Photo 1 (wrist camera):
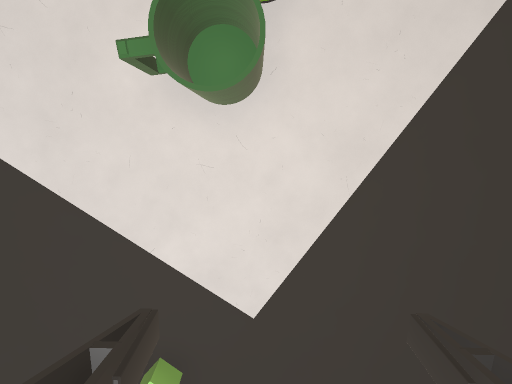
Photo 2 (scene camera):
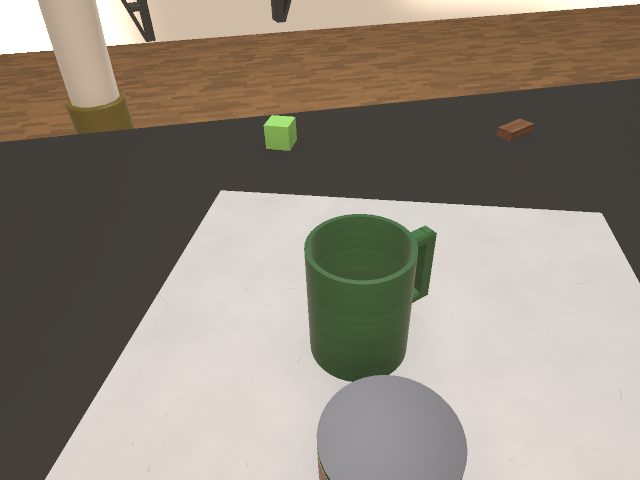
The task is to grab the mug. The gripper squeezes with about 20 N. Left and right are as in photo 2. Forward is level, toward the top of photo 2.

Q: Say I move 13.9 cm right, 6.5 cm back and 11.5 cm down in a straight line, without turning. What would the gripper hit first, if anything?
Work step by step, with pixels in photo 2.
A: Path of the gripper's tip: (217, 29) to (421, 218)
Height above the table: 21.0 cm to 9.5 cm
Nothing is in the way.
Answer: Nothing
